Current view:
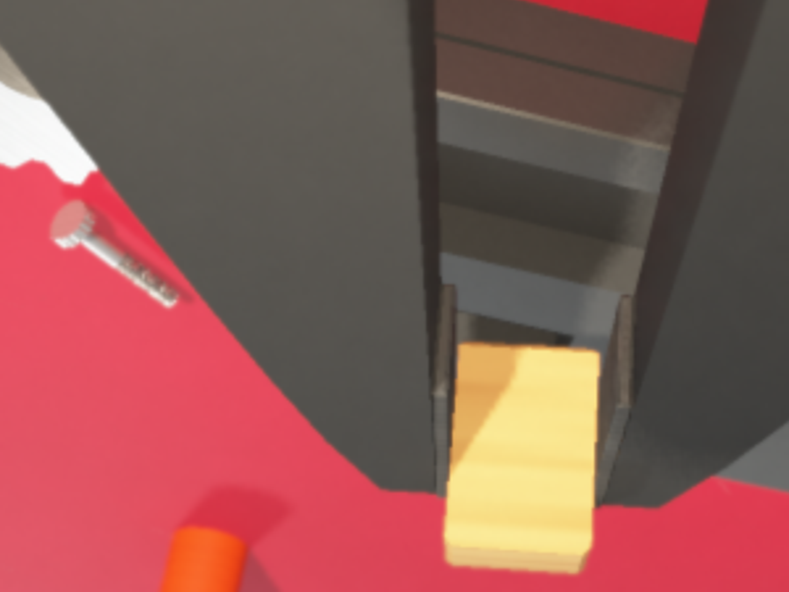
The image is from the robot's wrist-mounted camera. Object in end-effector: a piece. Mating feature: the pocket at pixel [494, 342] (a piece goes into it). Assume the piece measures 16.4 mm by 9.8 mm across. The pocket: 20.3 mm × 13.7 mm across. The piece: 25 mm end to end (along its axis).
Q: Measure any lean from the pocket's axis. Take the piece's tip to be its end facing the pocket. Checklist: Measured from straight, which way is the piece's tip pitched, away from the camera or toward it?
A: The tip is pitched 4.1° toward the camera.
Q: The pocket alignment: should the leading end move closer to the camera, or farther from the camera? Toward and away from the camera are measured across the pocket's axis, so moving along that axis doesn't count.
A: Farther
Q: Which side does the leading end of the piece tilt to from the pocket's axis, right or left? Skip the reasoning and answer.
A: Left
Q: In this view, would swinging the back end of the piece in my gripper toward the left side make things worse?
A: No
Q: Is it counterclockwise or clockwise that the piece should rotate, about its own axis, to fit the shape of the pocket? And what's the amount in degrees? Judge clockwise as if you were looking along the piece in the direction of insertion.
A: Clockwise, 10.9 degrees
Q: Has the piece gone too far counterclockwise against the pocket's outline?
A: Yes
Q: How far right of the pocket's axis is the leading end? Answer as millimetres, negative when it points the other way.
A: 4.6
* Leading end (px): x=527, y=359
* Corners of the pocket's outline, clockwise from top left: x=434, y=304, x=575, y=336, x=550, y=377, x=418, y=348
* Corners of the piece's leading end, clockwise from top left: x=467, y=341, x=591, y=349, x=585, y=376, x=466, y=368
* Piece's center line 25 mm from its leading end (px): x=515, y=558
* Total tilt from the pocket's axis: 5.8 degrees
